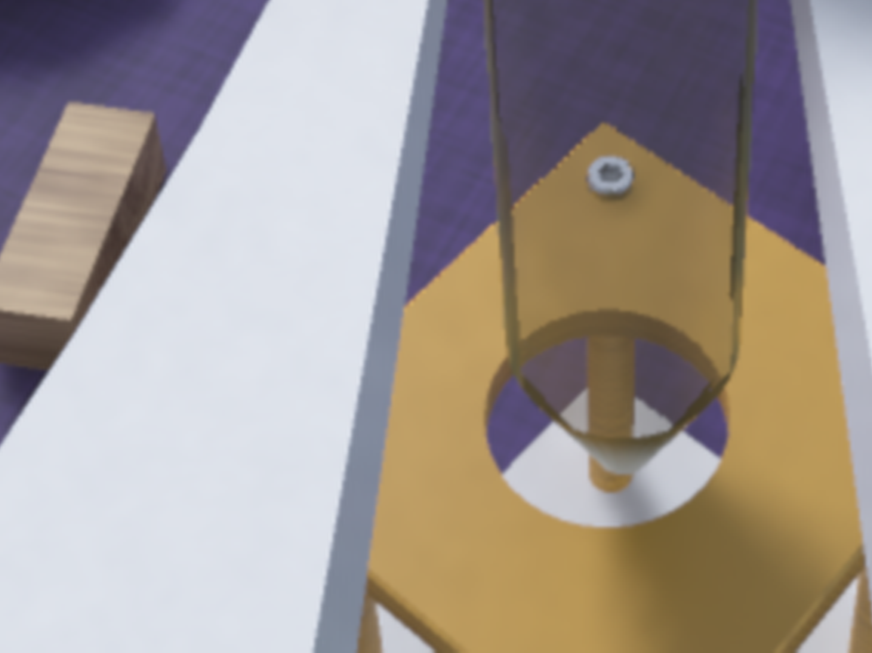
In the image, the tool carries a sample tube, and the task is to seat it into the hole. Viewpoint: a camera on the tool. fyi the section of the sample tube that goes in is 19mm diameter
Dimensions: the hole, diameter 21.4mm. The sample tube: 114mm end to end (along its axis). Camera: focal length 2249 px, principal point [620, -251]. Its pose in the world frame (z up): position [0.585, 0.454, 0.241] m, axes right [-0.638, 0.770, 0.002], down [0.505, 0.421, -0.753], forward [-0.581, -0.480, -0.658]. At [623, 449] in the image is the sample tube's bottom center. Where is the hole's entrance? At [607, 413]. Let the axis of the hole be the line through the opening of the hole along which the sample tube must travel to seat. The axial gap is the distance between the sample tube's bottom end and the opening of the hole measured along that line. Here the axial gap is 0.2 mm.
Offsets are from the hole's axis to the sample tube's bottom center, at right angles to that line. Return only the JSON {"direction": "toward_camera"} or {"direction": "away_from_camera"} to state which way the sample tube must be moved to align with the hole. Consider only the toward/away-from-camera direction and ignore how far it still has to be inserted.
{"direction": "away_from_camera"}
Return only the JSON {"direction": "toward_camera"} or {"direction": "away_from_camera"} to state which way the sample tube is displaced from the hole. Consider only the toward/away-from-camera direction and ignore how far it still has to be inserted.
{"direction": "toward_camera"}
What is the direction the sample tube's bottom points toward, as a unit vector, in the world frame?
[0.00, 0.01, -1.00]
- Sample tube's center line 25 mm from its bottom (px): [622, 274]
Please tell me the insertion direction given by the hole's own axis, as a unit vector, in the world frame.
[0.00, 0.00, -1.00]
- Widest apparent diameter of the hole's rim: 246 px
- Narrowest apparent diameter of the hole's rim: 215 px
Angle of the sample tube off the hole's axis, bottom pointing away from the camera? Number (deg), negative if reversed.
0.0
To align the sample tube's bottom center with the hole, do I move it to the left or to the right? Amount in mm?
1 mm left
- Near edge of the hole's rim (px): [606, 526]
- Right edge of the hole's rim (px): [730, 413]
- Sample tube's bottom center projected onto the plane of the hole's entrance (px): [623, 450]
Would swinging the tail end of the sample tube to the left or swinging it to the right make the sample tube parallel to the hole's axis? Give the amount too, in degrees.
0.4° right
